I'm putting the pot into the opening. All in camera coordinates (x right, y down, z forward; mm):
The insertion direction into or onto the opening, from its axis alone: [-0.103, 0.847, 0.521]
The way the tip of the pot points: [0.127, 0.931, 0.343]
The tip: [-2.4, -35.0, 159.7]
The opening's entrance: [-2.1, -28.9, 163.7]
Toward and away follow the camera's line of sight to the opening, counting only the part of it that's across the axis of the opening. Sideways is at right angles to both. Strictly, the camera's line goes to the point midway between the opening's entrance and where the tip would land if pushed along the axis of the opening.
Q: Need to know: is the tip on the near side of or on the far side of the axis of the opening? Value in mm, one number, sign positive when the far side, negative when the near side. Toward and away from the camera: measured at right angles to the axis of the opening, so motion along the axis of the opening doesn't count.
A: 0
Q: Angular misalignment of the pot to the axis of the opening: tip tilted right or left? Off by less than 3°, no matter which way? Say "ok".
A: Right
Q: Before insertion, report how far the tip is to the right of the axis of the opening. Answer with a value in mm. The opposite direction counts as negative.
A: -1
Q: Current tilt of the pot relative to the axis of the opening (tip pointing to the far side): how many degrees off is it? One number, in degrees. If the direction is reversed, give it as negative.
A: -11
